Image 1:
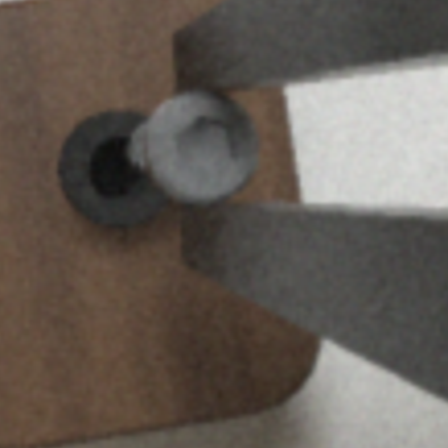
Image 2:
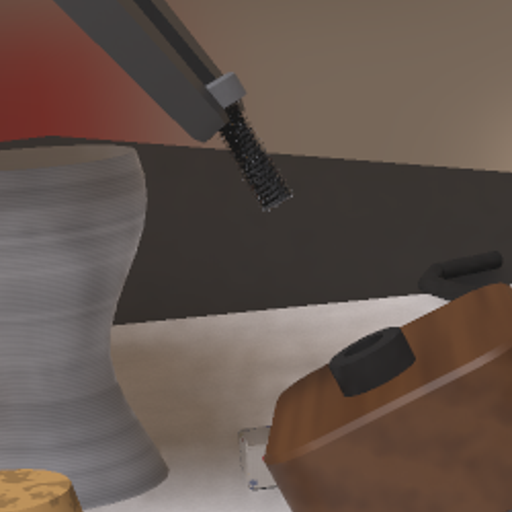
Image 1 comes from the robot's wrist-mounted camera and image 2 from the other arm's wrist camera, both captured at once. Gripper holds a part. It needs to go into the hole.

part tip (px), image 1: (159, 150)
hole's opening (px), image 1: (120, 168)
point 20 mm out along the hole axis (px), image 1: (140, 170)
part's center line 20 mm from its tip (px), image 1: (202, 148)
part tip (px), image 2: (278, 203)
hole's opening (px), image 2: (363, 345)
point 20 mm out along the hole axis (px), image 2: (306, 237)
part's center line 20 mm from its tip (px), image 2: (212, 93)
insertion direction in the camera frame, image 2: [0.45, 0.86, 0.24]
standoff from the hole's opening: 27 mm
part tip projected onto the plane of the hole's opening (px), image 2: (356, 351)
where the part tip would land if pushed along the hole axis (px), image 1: (128, 151)

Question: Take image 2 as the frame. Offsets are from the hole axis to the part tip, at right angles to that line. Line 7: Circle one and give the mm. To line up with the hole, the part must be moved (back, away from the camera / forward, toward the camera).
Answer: Back, away from the camera, 2 mm

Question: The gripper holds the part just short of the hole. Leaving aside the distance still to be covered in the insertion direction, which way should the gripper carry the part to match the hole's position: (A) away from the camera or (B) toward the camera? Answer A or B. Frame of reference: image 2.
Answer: A

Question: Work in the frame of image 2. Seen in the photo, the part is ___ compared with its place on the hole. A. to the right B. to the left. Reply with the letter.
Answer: B

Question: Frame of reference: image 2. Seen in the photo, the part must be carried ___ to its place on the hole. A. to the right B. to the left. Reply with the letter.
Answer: A

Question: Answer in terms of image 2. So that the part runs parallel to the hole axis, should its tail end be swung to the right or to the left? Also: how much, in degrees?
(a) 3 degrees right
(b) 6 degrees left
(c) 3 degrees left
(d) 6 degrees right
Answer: a

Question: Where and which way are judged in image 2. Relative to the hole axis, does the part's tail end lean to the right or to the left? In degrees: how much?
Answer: left, 3 degrees

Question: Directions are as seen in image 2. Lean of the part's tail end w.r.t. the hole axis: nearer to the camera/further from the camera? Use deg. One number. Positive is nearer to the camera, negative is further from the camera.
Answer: -1

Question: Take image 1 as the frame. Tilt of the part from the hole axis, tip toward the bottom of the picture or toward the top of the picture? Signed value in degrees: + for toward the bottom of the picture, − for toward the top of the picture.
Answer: 0

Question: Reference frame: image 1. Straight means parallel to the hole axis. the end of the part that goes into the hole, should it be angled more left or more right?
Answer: right
